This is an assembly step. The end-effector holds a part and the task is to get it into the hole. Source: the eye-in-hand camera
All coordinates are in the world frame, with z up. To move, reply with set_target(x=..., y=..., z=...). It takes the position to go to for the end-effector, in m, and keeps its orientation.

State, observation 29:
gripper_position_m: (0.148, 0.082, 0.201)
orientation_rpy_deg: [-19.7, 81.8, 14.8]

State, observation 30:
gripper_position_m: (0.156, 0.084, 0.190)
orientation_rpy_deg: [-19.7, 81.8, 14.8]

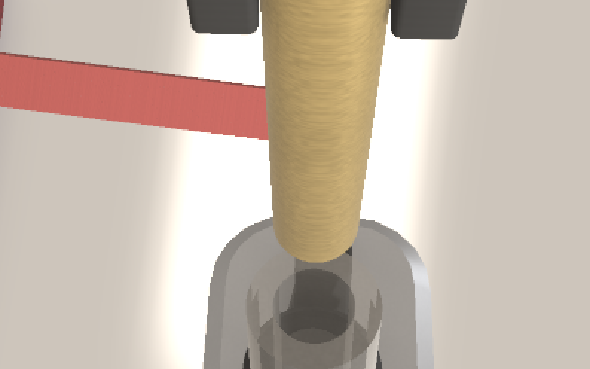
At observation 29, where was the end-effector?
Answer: (0.148, 0.082, 0.201)
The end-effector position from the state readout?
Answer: (0.156, 0.084, 0.190)
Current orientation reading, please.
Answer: [-19.7, 81.8, 14.8]
